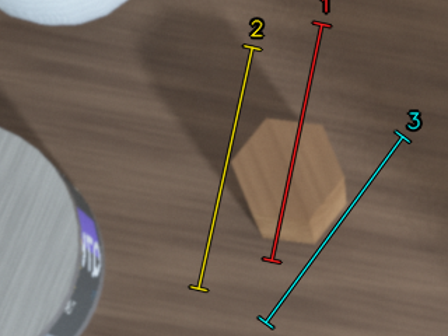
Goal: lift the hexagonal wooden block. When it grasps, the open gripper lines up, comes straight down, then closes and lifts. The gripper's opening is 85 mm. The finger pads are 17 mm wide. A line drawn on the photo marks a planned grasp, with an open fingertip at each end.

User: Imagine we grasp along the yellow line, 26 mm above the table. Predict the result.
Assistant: It slips out as the fingers close.
